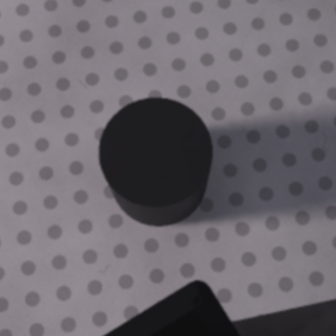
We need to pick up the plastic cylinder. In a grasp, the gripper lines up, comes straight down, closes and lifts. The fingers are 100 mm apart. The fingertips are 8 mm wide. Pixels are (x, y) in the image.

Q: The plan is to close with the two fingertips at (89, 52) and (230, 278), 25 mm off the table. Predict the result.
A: It's held firmly, and lifts cleanly.
